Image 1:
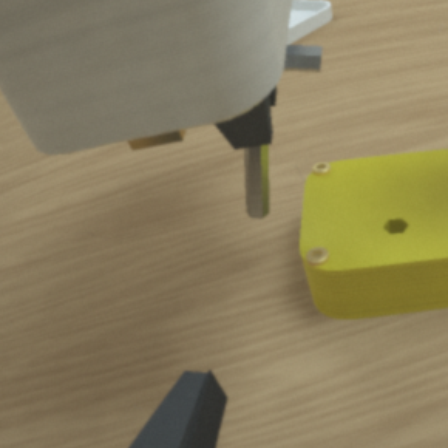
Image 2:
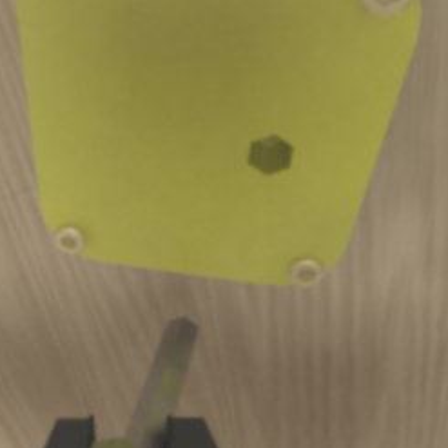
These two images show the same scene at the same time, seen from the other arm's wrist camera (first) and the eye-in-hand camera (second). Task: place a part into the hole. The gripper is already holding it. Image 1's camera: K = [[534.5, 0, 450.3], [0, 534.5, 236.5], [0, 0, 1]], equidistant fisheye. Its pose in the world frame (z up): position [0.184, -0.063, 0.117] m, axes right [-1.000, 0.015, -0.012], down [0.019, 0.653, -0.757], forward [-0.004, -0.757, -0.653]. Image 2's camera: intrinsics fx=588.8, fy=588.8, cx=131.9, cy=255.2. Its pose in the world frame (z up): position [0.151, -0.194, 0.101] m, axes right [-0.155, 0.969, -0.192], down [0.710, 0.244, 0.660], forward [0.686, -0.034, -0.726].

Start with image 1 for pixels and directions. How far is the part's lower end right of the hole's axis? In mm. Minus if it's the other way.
-38.9
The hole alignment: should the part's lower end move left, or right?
right
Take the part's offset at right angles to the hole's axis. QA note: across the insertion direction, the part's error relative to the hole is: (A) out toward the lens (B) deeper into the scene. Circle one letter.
B
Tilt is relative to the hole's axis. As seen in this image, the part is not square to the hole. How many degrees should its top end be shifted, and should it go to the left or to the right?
11.6 degrees, to the left
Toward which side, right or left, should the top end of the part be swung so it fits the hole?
left
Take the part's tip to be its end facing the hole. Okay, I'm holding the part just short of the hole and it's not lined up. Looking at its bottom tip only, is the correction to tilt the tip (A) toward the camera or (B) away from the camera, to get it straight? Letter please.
B
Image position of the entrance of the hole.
[395, 226]
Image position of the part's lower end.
[258, 213]
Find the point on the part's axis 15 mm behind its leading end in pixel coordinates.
[256, 169]
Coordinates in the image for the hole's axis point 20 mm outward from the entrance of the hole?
[390, 167]
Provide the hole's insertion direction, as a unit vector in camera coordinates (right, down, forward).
[0.01, 0.76, 0.65]
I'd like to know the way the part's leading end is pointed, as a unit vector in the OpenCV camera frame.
[-0.16, 0.82, 0.55]
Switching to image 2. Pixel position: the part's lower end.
[183, 329]
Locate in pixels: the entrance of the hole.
[270, 155]
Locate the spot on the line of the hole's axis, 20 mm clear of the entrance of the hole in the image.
[267, 237]
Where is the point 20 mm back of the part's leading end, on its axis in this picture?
[160, 397]
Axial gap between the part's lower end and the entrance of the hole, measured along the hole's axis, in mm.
2.4 mm
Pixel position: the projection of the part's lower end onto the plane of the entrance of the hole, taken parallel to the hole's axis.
[184, 320]
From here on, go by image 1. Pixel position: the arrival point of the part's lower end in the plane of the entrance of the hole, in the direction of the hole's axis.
[259, 220]
